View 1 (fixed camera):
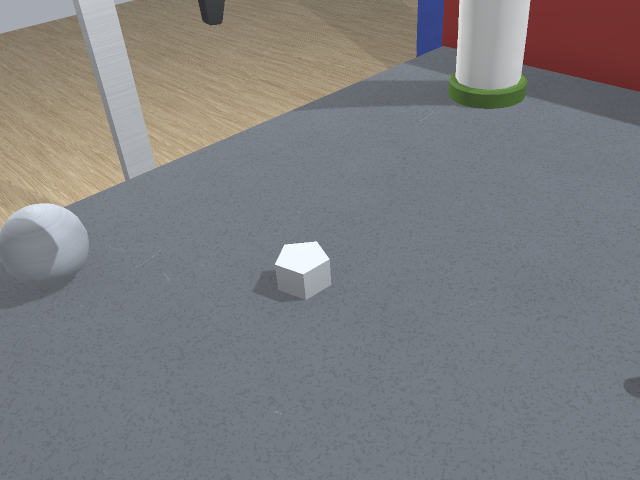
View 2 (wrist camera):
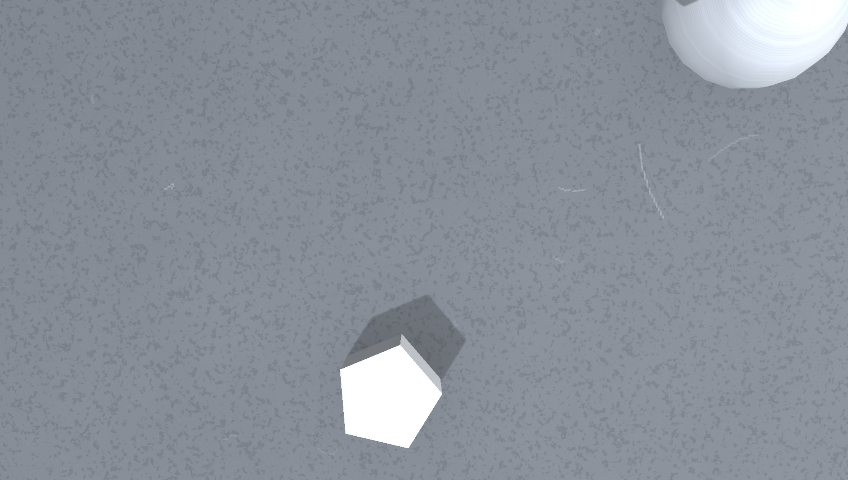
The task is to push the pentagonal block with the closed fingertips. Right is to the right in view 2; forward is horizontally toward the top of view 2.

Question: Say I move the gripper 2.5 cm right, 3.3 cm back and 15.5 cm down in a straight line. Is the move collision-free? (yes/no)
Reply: yes
